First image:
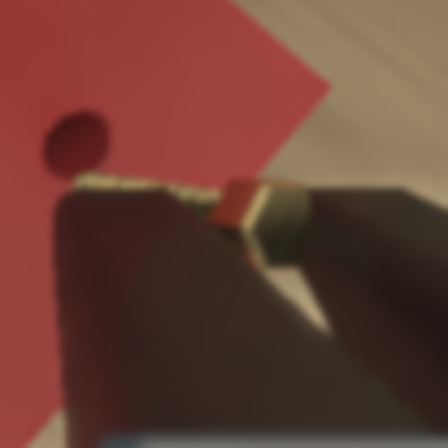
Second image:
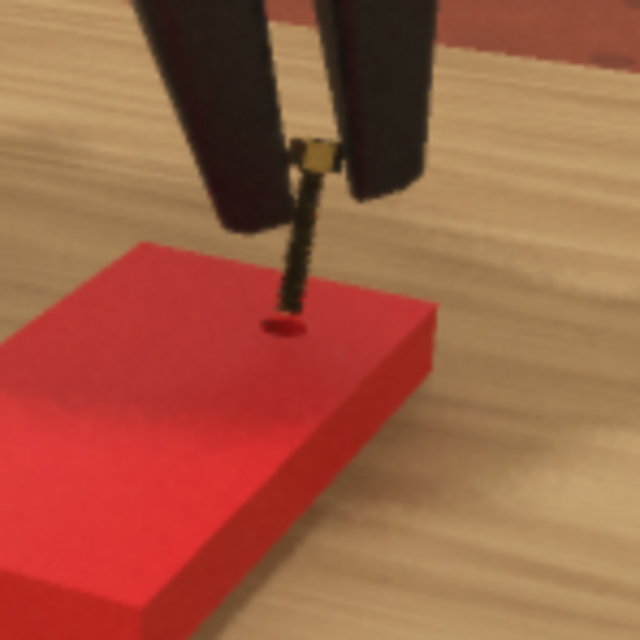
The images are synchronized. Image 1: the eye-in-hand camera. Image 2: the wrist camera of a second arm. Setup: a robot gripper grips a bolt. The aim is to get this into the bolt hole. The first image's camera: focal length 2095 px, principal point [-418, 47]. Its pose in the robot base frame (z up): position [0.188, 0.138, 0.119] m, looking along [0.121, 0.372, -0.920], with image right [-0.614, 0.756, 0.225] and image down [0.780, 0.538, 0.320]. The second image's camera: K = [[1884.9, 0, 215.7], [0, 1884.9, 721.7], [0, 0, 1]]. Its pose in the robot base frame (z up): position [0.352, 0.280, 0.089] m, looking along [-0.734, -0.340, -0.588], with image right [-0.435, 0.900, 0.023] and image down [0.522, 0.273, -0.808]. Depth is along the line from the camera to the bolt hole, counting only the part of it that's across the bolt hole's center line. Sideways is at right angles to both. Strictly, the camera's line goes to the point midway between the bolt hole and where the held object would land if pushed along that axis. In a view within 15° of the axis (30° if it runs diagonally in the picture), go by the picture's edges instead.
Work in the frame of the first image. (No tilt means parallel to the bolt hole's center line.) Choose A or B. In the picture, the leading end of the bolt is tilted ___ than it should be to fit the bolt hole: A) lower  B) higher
A
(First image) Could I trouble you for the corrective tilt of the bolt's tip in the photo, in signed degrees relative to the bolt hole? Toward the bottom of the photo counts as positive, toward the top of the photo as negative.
-20°
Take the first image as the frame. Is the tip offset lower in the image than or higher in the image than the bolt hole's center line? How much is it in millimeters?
1.9 mm lower
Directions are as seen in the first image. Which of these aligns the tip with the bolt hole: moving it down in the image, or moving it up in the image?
Up
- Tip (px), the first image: [87, 197]
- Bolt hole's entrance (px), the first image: [78, 148]
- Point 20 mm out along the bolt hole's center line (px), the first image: [247, 286]
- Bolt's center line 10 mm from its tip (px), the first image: [200, 214]
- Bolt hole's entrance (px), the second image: [284, 326]
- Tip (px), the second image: [288, 312]
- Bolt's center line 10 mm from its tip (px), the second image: [306, 209]
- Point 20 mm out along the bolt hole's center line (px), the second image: [294, 127]
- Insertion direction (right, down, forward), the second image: [-0.02, 0.81, 0.59]
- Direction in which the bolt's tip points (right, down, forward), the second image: [-0.16, 0.94, 0.30]
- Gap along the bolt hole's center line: 2.4 mm
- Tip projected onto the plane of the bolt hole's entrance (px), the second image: [287, 335]
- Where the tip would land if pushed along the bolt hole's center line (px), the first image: [70, 182]
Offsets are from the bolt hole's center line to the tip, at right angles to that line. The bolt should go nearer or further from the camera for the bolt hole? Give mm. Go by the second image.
Further, 2.2 mm.
